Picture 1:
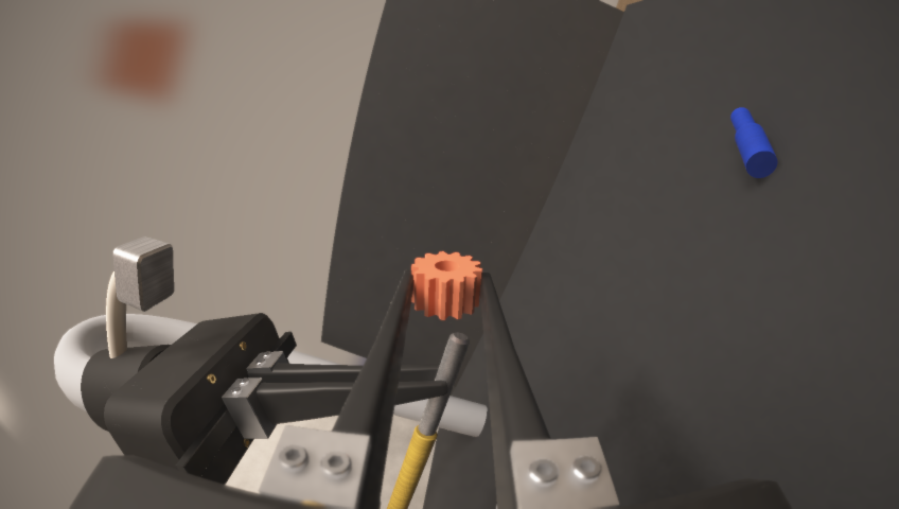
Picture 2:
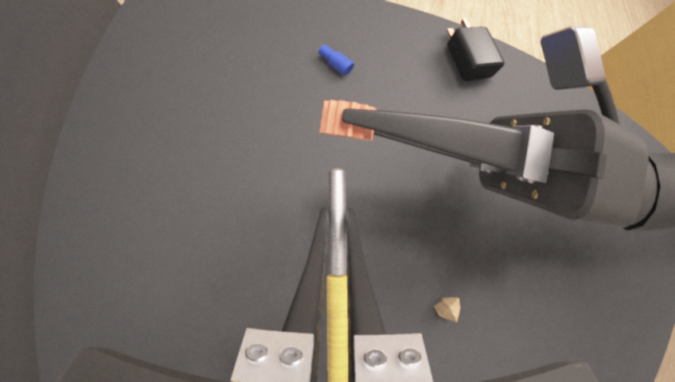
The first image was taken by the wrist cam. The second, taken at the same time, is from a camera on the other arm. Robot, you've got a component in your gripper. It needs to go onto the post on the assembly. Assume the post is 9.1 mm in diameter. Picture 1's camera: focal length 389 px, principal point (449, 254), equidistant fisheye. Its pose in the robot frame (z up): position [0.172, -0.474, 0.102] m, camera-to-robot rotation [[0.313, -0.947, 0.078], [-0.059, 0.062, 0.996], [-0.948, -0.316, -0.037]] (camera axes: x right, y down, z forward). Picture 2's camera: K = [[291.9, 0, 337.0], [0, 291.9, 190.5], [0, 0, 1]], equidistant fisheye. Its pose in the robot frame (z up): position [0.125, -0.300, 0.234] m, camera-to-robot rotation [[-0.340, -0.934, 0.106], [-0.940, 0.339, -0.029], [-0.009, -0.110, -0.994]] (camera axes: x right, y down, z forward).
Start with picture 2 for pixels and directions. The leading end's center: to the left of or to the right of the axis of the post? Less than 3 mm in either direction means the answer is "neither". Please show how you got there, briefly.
Leading end at (345, 136), post at (337, 169)
Gap along the axis ≈ 15.3 mm
Pushed straight on, it lands at (346, 165)
Its miss has a component of 8.7 px to the right
Scale that way ≈ 1.93 px/mm
Offset = 8.7 / 1.93 = 4.5 mm
Answer: right
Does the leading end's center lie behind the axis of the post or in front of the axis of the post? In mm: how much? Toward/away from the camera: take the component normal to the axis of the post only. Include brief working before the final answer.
Picture 2: leading end at (345, 136), post at (337, 169)
Picture 1: leading end at (445, 301), post at (460, 336)
Let g be the gap along the axis, d the offset away from picture 2's camera, and s the offset to the right in picture 2
s ≈ 4.5 mm
In picture 2 it looks 16.9 mm out along the axis: 0.99 g - 0.15 d = 16.9
In picture 1 it looks -10.4 mm across the axis (right is positive): 0.99 d + 0.12 s = -10.4
Solving: g = 15.4 mm, d = -11.1 mm
Answer: in front, 11.1 mm
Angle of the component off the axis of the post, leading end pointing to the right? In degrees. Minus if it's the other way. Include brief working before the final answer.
Leading end at (345, 136)
10 mm back along its center line: (348, 116)
If it were straight, that would be at (345, 117)
The difference has a component of 3.0 px to the right
At about 1.95 px/mm, that's 3.0 / 1.95 = 1.5 mm
Its back end leans asin(1.5 / 10) = 9° that way, so its leading end points to the left
Answer: -9
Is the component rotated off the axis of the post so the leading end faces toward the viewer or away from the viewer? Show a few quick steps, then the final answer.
Leading end at (345, 136)
10 mm back along its center line: (348, 116)
If it were straight, that would be at (345, 117)
The difference has a component of 1.5 px toward the viewer
At about 0.63 px/mm, that's 1.5 / 0.63 = 2.4 mm
Its back end leans asin(2.4 / 10) = 14° that way, so its leading end points away from the viewer
Answer: away
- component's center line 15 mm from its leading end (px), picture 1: (446, 268)
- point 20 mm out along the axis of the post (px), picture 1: (475, 294)
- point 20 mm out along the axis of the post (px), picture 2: (337, 133)
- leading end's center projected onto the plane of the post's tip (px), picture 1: (435, 333)
